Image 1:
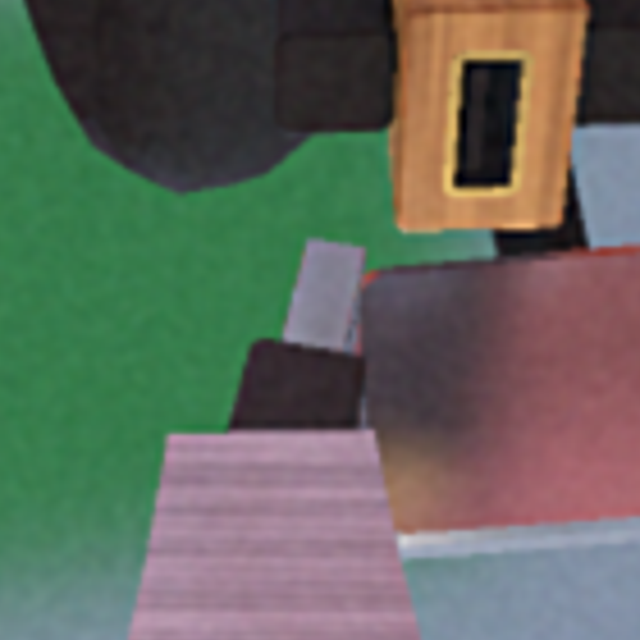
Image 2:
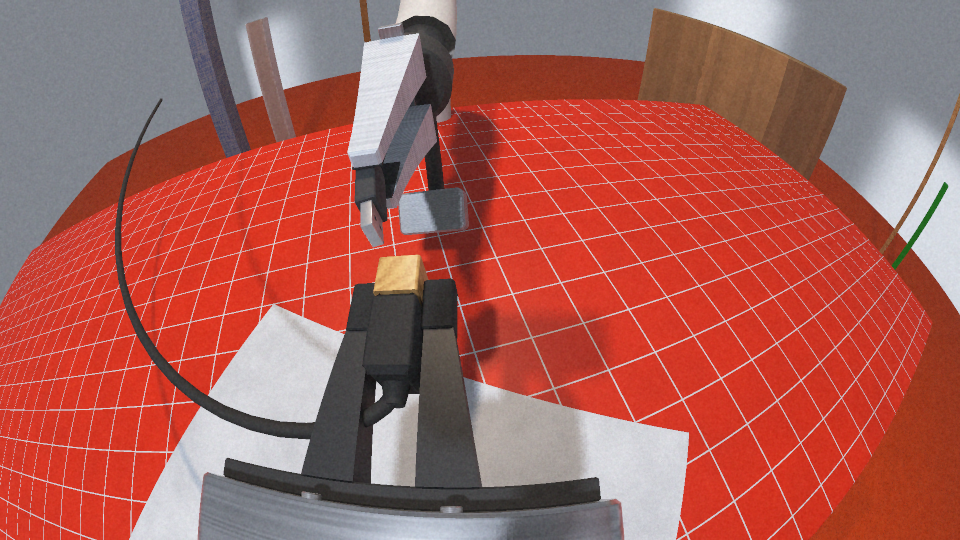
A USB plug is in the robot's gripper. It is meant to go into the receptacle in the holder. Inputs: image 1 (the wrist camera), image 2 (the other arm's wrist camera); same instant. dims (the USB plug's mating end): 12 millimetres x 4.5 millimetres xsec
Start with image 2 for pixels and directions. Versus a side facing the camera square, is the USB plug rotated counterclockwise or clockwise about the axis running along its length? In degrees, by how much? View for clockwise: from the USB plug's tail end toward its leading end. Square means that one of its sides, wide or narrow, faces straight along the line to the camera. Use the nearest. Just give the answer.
clockwise, 19°
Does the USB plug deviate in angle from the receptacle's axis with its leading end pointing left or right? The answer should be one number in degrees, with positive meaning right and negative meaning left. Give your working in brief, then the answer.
Leading end at [372, 236]
30 mm back along its center line: [370, 181]
If it were straight, that would be at [386, 181]
The difference has a component of 14.9 px left
At about 2.42 px/mm, that's 14.9 / 2.42 = 6.2 mm
Its tail end leans asin(6.2 / 30) = 12° that way, so its leading end points right
Final answer: +12
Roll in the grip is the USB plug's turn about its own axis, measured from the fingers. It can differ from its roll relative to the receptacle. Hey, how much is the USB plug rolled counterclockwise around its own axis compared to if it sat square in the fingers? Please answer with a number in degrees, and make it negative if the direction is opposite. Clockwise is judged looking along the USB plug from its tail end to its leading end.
-4
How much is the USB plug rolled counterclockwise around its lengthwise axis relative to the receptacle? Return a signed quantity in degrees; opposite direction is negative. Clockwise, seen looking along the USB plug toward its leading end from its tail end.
-4
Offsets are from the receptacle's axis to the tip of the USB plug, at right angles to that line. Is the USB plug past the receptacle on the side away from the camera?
No
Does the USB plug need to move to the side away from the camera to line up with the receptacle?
Yes
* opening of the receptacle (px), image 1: [487, 125]
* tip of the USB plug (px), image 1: [331, 299]
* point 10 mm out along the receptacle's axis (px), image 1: [498, 204]
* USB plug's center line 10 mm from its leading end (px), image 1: [308, 392]
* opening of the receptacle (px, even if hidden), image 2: [407, 275]
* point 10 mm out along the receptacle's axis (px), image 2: [409, 251]
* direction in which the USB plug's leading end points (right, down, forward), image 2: [0.22, 0.80, -0.55]
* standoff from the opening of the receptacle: 13.0 mm
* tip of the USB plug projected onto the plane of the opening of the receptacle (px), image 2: [365, 265]
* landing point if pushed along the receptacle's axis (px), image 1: [326, 195]
